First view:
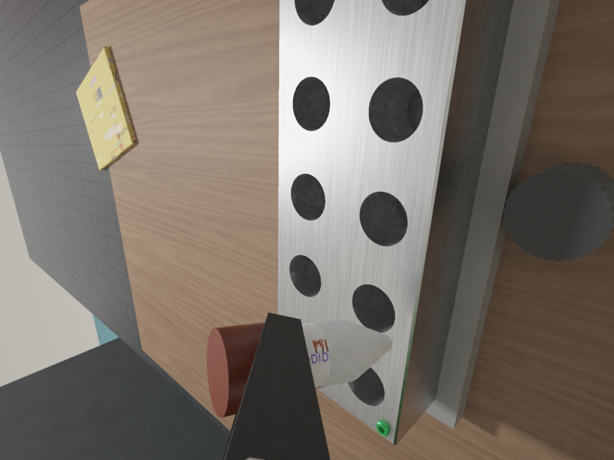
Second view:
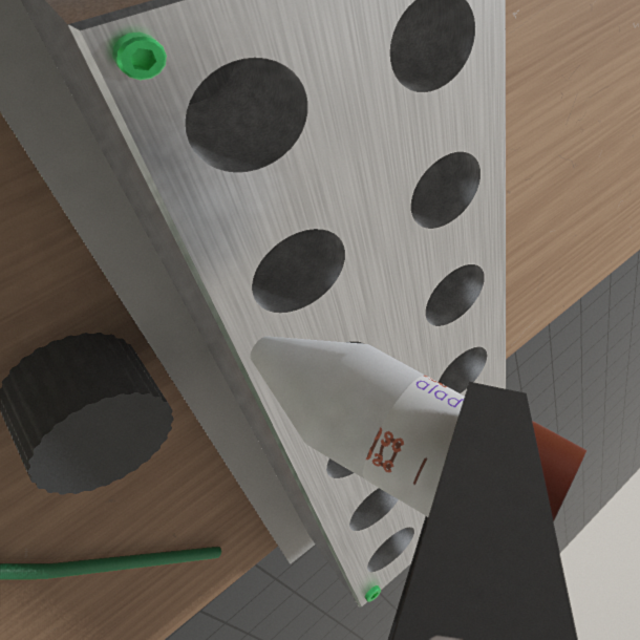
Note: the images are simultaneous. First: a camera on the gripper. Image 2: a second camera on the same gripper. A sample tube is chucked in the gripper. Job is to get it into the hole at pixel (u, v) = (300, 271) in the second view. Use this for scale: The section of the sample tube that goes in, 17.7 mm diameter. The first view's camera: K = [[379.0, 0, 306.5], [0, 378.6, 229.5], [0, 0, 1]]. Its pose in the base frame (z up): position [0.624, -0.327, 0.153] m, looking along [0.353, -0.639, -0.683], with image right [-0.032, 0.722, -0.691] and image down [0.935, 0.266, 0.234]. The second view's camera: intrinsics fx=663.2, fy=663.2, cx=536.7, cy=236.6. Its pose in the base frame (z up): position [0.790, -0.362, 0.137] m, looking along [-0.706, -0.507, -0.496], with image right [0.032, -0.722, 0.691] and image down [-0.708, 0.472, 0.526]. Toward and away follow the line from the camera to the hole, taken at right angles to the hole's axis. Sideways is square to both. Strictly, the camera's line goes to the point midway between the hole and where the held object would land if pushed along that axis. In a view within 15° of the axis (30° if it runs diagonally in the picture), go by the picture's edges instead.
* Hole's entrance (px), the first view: (372, 308)
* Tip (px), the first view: (387, 342)
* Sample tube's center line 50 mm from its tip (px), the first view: (234, 368)
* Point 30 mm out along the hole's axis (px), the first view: (316, 345)
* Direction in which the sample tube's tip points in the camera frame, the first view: [0.88, 0.01, 0.47]
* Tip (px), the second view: (259, 348)
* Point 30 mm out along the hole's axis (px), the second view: (396, 373)
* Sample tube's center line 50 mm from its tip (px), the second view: (528, 501)
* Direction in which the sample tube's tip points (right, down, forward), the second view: [-0.88, -0.43, 0.19]
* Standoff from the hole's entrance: 11.6 mm
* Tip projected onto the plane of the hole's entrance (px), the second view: (227, 307)
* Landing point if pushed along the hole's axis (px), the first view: (406, 327)
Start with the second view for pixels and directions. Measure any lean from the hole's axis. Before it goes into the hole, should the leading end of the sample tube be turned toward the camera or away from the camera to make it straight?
away
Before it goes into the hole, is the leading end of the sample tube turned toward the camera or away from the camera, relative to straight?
toward
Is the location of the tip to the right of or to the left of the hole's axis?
Left
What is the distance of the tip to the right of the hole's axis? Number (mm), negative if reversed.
-13.3
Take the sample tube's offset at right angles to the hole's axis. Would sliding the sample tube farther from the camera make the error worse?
No
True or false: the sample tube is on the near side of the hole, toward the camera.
True
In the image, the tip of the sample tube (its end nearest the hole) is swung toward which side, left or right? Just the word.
left
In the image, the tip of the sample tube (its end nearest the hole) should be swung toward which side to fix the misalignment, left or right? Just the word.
right
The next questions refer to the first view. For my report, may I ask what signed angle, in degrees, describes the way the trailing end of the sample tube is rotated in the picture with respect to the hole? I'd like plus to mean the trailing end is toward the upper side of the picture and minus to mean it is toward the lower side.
+21°
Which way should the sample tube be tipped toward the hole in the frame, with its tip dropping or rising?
rising
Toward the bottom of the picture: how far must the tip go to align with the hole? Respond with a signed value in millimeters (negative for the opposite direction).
-11.7
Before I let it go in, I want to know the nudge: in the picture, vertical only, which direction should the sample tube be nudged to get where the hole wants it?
Up
